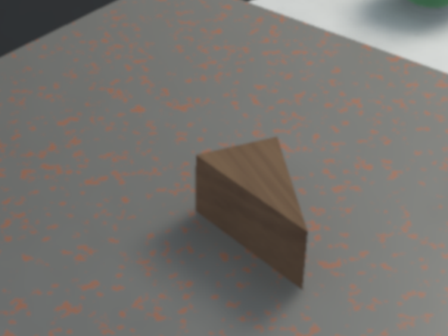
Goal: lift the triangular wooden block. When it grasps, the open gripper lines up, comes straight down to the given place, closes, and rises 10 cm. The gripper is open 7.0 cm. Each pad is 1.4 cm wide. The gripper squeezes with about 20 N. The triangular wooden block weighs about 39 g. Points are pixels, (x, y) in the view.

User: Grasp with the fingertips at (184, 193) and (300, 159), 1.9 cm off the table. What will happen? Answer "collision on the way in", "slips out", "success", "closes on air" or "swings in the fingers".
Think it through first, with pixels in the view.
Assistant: Way in: clear.
The fingers overlap it by 1.6 cm from their tips.
Width at the pads: 4.5 cm
Once gripped, the pads press on it about 5° from head-on.
Weight: about 39 g
Center of mass: (257, 200), 2.3 cm horizontally from the middle of where it's gripped
The pads can hold that.
Answer: success
